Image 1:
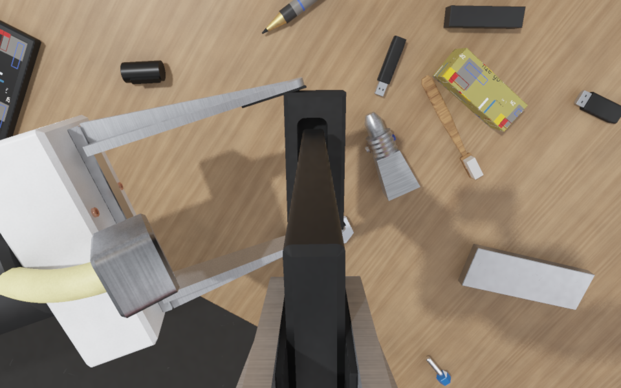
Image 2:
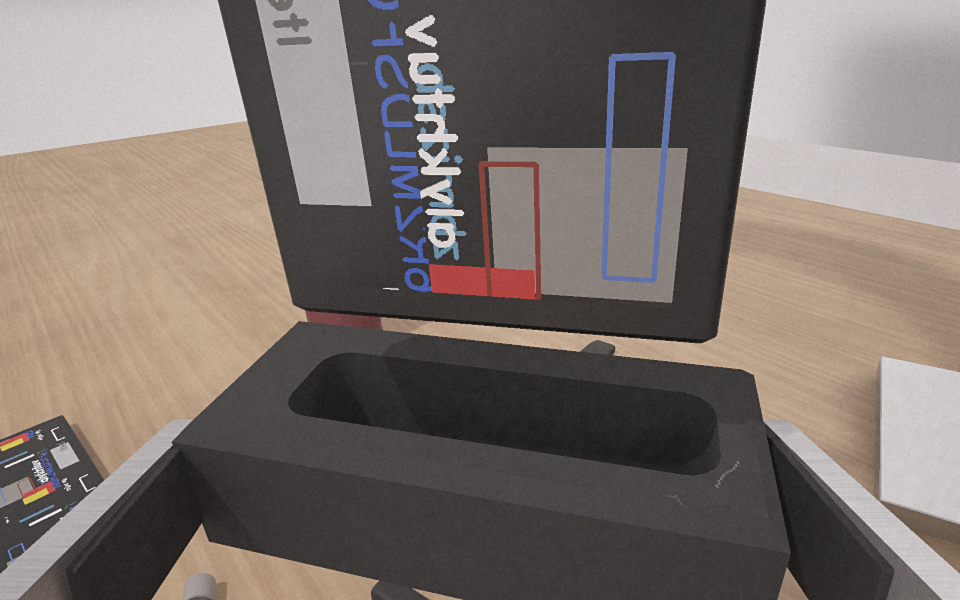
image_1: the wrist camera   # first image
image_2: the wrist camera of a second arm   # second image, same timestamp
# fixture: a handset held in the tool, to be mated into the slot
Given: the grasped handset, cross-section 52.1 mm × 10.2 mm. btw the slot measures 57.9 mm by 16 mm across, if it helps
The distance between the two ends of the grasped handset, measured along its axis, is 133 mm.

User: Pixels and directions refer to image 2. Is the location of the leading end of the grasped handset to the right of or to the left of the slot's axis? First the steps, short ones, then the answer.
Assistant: Tip at (493, 311), slot at (493, 403)
Gap along the axis ≈ 14.2 mm
Pushed straight in, it lands at (497, 401)
Its miss has a component of 4.5 px to the right
Scale that way ≈ 7.3 px/mm
Offset = 4.5 / 7.3 = 0.6 mm
Answer: Right

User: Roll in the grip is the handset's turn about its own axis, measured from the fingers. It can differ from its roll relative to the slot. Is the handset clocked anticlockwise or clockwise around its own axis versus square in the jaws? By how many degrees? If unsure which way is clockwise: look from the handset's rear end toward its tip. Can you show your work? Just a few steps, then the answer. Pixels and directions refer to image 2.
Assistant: Across its tip, its midline runs from (319, 297) to (700, 326)
Square in the fingers, that would run from (320, 297) to (700, 327)
So it's rolled about 0°
Answer: 0°

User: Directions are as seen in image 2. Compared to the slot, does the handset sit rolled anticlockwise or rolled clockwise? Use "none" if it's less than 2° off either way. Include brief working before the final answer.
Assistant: Across its tip, its midline runs from (319, 297) to (700, 326)
Matched to the slot, that would run from (320, 296) to (700, 328)
So it's rolled about 1° anticlockwise
Answer: none

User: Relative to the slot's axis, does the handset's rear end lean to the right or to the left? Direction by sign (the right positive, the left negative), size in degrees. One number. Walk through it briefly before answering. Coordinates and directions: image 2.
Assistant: Tip at (493, 311)
30 mm back along its center line: (477, 56)
If it were straight, that would be at (483, 55)
The difference has a component of 5.5 px to the left
At about 9.77 px/mm, that's 5.5 / 9.77 = 0.6 mm
Its rear end leans asin(0.6 / 30) = 1° that way, so its tip points to the right
Answer: -1

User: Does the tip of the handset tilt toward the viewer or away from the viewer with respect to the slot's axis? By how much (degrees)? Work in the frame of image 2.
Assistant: Away, 1°

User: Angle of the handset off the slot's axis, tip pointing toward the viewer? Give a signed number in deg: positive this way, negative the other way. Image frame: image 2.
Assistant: -1
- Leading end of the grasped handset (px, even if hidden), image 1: (314, 180)
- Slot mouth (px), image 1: (312, 171)
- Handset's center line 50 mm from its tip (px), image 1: (314, 215)
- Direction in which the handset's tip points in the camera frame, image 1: [0.01, -0.30, 0.95]
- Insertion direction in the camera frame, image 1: [-0.01, -0.32, 0.95]
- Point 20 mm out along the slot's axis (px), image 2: (487, 271)
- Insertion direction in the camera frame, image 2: [0.05, 0.88, 0.47]
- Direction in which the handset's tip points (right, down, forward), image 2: [0.07, 0.88, 0.48]
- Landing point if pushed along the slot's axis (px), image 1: (313, 172)

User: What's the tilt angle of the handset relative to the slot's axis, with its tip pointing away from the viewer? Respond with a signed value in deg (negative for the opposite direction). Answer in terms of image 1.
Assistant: 1

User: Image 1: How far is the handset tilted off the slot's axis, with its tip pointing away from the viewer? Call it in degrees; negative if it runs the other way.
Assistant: 1
